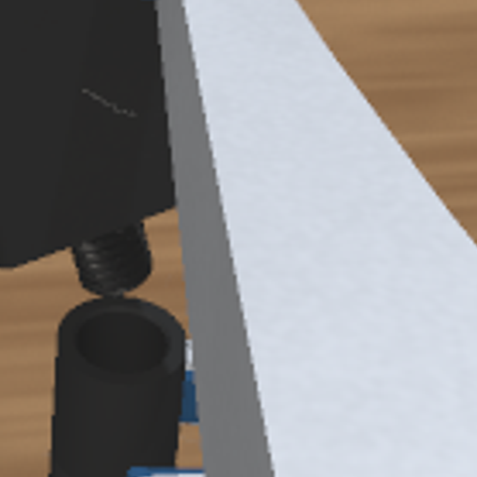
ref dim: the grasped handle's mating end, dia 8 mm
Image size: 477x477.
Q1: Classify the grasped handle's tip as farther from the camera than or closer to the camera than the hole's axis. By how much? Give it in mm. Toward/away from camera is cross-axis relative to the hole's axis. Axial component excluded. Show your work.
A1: Tip at (117, 272), hole at (122, 338)
Gap along the axis ≈ 9.3 mm
Pushed straight in, it lands at (111, 345)
Its miss has a component of 8.2 px closer to the camera
Scale that way ≈ 6.52 px/mm
Offset = 8.2 / 6.52 = 1.3 mm
=> 1.3 mm closer

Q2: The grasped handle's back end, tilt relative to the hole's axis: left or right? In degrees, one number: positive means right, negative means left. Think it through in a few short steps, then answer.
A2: Tip at (117, 272)
20 mm back along its center line: (70, 107)
If it were straight, that would be at (129, 105)
The difference has a component of 59.3 px left
At about 10.26 px/mm, that's 59.3 / 10.26 = 5.8 mm
Its back end leans asin(5.8 / 20) = 17° that way, so its tip points right
=> -17
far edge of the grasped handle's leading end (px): (119, 249)
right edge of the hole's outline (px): (167, 343)
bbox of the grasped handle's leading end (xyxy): [80, 248, 153, 297]
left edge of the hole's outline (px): (77, 334)
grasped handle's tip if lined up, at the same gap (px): (128, 266)
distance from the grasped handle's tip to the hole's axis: 1.7 mm
